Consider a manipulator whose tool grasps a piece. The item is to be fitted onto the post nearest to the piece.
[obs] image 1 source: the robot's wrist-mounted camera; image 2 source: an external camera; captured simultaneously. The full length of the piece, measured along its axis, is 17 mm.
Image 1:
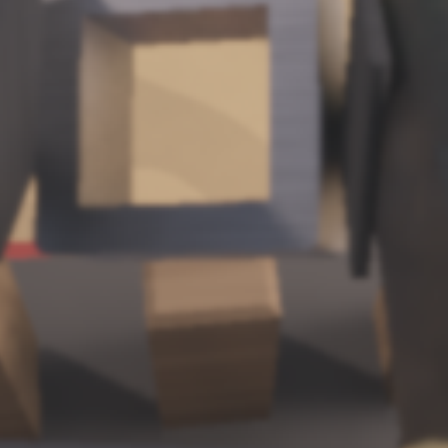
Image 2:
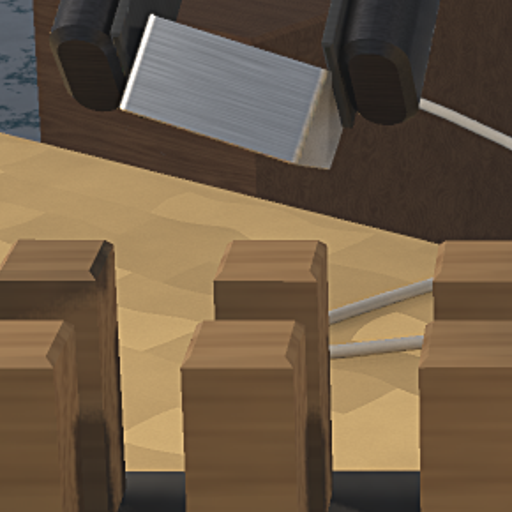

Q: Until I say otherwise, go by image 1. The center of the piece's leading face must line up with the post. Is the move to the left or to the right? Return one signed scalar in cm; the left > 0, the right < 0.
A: 0.14
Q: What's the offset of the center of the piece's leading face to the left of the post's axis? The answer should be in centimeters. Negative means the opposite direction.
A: -0.14
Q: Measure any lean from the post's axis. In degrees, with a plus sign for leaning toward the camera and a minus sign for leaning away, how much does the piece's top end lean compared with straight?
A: +20°
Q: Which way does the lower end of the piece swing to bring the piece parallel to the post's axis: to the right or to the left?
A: left
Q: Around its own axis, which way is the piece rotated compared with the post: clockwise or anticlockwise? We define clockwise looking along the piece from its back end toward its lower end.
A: clockwise
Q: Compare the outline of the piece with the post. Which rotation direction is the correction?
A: Counterclockwise
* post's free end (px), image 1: (208, 257)
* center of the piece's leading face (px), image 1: (216, 128)
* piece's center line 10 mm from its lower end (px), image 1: (191, 114)
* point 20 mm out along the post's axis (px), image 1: (206, 196)
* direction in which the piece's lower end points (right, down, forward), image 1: [0.20, 0.12, 0.97]
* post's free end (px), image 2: (243, 338)
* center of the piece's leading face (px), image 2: (227, 140)
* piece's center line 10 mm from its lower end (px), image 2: (245, 85)
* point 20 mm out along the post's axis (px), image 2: (239, 232)
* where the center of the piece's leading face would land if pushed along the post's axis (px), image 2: (234, 339)
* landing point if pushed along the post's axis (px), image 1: (218, 252)
